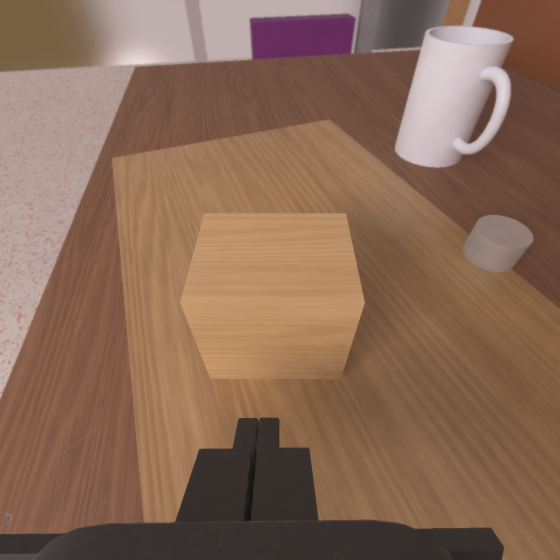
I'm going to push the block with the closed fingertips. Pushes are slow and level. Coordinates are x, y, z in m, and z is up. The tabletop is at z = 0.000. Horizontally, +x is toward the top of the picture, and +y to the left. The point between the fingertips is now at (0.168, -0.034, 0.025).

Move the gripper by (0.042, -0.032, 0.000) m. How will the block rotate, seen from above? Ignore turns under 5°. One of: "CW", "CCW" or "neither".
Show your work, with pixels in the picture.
The push goes from (258, 427) to (321, 344).
In the picture, it goes mostly up.
The center of mass is at (275, 299). Projected to the push's height, it's at (275, 311).
The push's line passes right of the center of mass.
Pushing up, right of the center of mass, turns it counterclockwise.
Answer: CCW

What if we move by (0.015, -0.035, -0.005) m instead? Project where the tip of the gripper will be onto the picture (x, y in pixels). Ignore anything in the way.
(333, 398)

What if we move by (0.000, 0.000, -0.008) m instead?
(259, 432)
